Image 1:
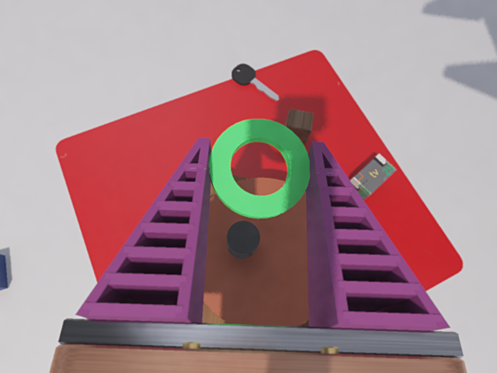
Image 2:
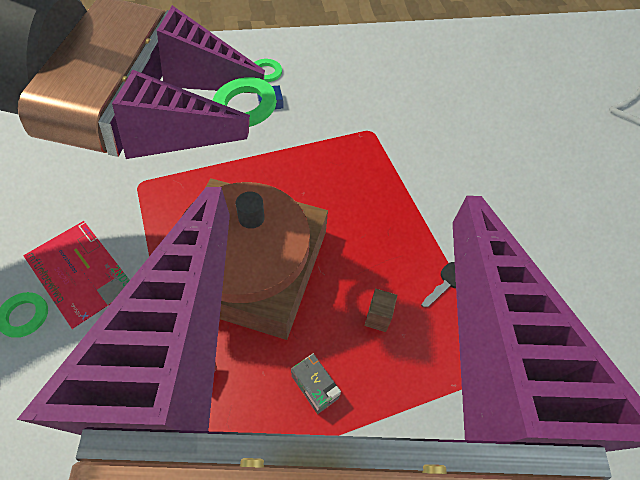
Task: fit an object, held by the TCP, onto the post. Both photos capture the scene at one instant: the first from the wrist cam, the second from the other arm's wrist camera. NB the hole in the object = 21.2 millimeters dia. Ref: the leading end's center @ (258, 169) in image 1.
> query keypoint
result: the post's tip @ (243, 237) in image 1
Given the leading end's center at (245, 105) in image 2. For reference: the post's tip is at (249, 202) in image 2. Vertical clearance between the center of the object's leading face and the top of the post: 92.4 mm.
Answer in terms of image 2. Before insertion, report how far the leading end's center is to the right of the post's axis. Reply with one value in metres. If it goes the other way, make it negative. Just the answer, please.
0.0054

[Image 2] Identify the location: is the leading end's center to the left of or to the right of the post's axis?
Right

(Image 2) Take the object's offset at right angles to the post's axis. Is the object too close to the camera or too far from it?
Too close

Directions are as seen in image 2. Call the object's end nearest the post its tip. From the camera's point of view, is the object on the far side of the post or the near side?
The near side

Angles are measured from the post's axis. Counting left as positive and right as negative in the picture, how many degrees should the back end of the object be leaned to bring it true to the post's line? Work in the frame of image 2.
-8.1°

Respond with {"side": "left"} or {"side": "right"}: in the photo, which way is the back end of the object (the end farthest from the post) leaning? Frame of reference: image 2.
{"side": "left"}
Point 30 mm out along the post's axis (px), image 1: (246, 225)
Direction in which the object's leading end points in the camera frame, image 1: [-0.09, 0.24, 0.97]
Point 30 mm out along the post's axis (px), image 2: (245, 175)
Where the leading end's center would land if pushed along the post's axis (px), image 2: (256, 203)
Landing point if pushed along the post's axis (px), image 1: (244, 227)

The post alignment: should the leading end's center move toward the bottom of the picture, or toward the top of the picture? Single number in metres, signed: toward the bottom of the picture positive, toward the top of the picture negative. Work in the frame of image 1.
0.0057

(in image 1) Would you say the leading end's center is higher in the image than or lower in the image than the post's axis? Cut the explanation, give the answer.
Higher
